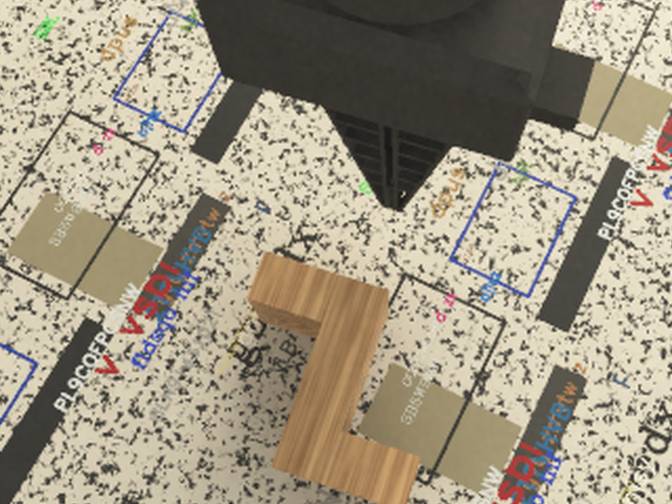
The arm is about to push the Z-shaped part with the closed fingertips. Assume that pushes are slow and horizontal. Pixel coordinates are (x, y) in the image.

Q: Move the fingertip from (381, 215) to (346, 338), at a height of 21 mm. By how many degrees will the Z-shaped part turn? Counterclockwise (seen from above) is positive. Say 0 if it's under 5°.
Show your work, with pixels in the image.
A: In the image, it goes mostly down.
The center of mass is at (334, 383).
The push's line passes through the center of mass.
Pushing down, through the center of mass, slides it with almost no turn.
Answer: 0
